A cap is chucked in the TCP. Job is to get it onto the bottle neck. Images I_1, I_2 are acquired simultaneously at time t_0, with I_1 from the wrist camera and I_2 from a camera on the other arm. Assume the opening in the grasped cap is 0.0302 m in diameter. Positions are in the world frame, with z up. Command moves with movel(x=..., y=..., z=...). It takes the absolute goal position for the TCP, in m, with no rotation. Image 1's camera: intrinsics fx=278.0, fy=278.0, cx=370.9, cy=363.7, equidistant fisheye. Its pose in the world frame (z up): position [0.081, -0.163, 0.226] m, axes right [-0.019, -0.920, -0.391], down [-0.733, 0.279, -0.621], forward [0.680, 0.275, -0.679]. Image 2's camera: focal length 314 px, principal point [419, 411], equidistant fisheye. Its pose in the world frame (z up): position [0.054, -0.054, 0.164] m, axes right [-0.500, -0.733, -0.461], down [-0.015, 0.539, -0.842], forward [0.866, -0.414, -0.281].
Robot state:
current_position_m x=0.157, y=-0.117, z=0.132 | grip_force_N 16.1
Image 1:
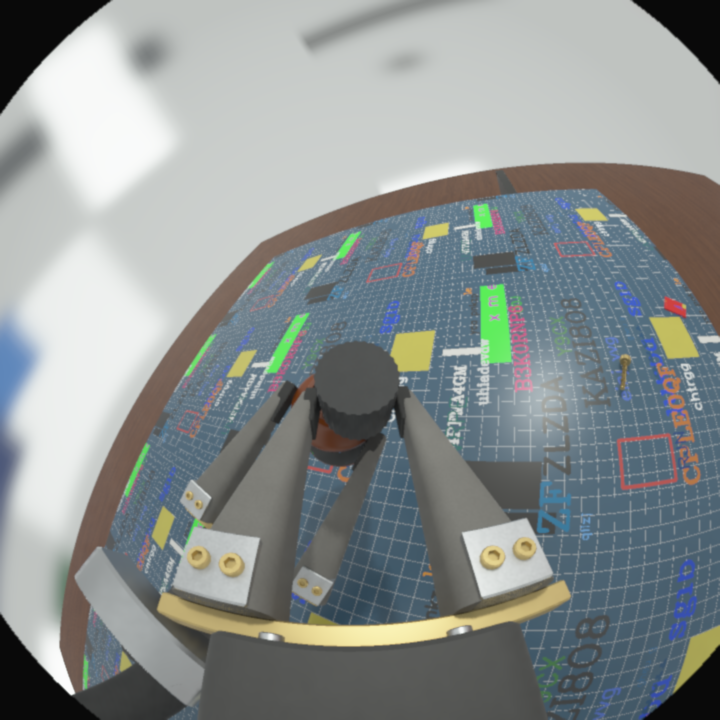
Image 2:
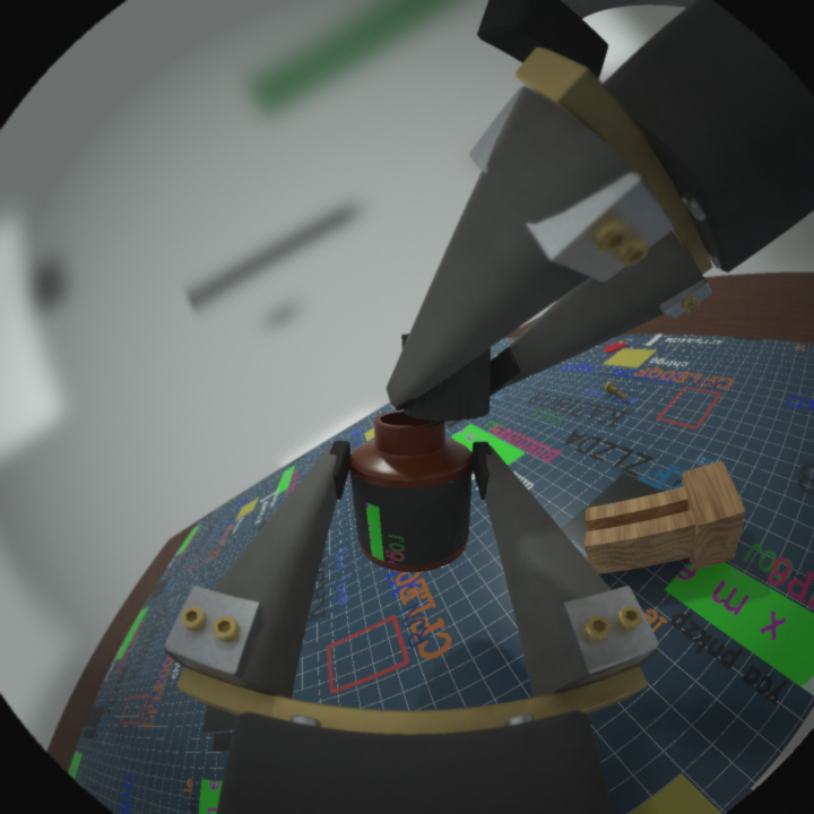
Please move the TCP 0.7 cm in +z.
movel(x=0.157, y=-0.117, z=0.139)
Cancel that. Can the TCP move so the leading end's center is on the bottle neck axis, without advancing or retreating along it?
movel(x=0.165, y=-0.107, z=0.139)
